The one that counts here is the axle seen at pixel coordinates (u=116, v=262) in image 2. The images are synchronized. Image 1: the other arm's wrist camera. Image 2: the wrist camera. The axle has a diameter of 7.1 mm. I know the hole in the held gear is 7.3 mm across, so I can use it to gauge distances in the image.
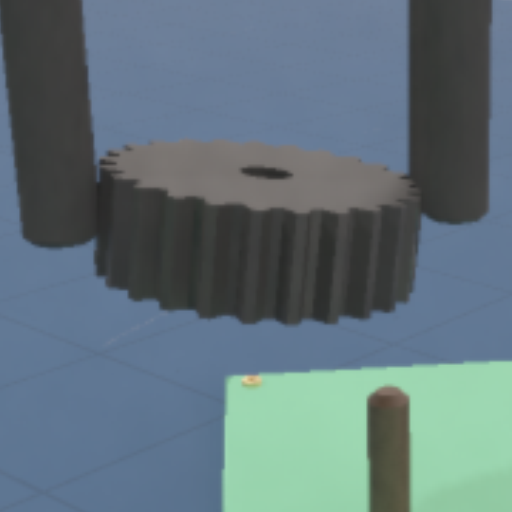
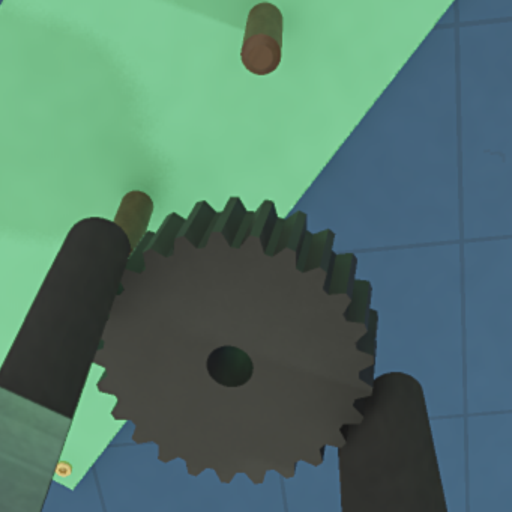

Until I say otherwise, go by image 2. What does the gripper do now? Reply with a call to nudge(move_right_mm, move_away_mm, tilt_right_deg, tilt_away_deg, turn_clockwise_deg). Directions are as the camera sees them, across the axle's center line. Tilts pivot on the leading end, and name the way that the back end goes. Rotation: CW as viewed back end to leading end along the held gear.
nudge(-24.6, 8.6, 7, 1, 0)
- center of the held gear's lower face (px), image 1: (257, 275)
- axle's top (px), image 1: (388, 390)
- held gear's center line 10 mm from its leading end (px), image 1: (263, 206)
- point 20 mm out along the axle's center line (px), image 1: (386, 274)
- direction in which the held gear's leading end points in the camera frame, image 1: [-0.14, 0.95, 0.27]
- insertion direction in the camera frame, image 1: [-0.03, 0.94, 0.33]
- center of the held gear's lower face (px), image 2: (245, 322)
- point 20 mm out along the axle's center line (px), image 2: (98, 313)
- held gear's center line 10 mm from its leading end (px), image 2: (235, 351)
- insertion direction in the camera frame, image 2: [0.00, -0.49, 0.87]
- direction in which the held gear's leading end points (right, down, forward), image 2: [0.12, -0.46, 0.88]
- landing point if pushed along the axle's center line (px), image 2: (252, 252)
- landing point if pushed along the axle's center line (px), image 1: (265, 444)
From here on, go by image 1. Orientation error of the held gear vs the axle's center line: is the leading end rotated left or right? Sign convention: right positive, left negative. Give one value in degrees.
-7
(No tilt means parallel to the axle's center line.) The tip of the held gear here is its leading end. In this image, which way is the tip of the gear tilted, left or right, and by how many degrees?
Left, 7 degrees
